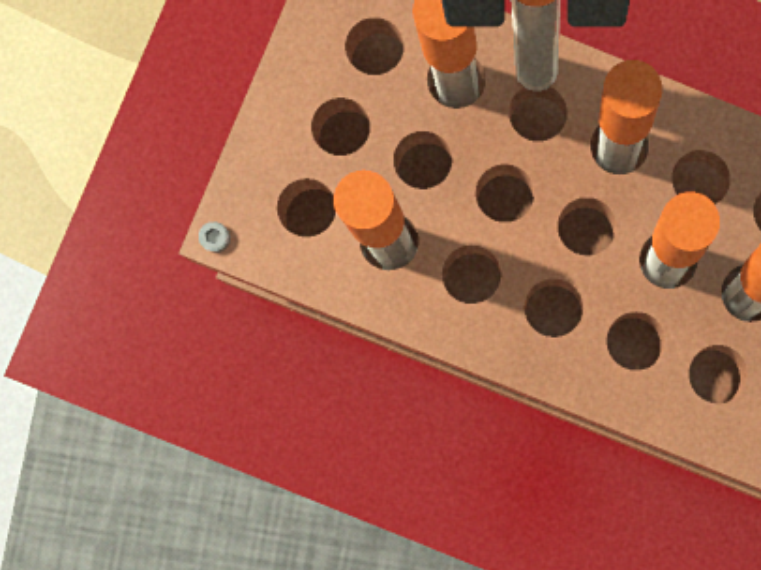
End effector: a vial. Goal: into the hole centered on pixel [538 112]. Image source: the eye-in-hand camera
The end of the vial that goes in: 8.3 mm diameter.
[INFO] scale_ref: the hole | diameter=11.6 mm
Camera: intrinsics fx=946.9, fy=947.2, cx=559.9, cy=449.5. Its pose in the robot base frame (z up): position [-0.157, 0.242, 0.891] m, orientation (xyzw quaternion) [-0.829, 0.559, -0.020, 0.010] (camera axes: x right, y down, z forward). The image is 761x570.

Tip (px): (536, 72)
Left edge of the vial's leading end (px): (517, 72)
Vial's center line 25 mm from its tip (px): (535, 8)
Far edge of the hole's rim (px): (537, 83)
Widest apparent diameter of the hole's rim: 59 px
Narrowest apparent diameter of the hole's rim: 57 px
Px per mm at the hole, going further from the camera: 5.0
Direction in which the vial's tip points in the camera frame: [-0.02, 0.04, 1.00]
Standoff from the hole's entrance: 0.2 mm
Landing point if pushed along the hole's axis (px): (536, 72)
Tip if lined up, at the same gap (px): (538, 112)

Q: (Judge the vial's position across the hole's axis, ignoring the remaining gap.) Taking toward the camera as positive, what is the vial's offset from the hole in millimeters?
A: -8.0 mm

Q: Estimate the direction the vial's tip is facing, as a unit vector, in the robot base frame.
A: [0.00, 0.00, -1.00]

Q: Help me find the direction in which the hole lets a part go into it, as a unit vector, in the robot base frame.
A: [0.00, 0.00, -1.00]

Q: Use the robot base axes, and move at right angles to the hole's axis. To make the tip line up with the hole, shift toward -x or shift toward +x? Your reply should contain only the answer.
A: -x

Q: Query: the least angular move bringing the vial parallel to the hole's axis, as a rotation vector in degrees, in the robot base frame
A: [0, 0, 0]
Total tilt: 0°
